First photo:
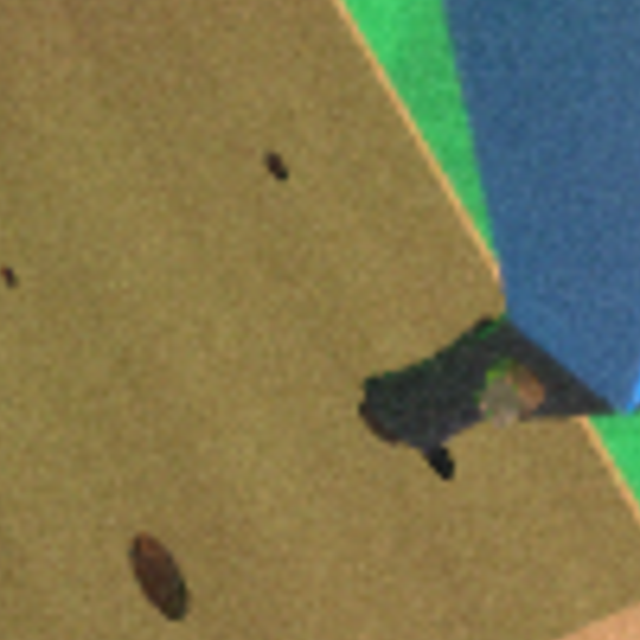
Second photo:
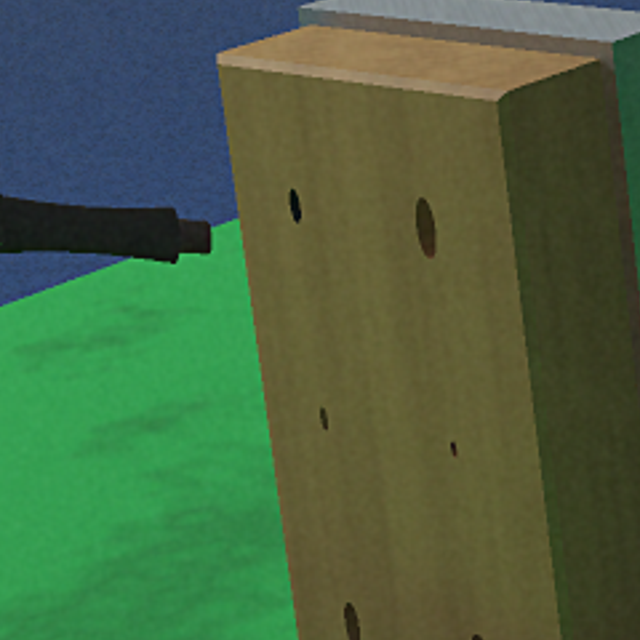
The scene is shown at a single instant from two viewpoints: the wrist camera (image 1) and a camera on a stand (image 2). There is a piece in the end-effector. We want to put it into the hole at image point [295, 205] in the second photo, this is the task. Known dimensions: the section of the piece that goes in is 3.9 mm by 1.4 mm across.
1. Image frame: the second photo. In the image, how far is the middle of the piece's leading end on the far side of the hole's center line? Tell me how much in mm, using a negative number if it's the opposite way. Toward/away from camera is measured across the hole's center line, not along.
-8.5
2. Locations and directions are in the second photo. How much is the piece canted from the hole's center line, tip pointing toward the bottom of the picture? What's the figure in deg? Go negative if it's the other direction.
20
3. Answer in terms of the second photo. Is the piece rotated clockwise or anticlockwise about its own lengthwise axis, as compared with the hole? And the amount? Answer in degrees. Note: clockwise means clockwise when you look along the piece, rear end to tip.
Unclear from this view: probably between 13° anticlockwise and 44° anticlockwise. I'd look again from closer, or from another side.
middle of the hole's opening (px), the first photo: (436, 454)
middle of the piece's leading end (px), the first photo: (377, 424)
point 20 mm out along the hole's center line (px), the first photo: (465, 337)
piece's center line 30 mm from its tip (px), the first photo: (536, 352)
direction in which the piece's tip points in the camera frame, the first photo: [-0.22, 0.16, 0.96]
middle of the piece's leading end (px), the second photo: (208, 237)
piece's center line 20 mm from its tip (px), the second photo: (50, 227)
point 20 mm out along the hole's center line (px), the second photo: (158, 255)
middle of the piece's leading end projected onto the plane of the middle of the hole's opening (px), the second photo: (336, 190)
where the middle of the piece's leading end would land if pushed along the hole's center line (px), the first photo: (357, 528)
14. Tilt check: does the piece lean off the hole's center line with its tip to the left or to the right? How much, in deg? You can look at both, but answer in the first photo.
left, 16°
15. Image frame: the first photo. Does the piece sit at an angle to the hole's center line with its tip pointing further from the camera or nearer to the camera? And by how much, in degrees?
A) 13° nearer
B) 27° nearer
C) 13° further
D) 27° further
C
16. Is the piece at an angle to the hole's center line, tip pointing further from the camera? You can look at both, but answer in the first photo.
yes
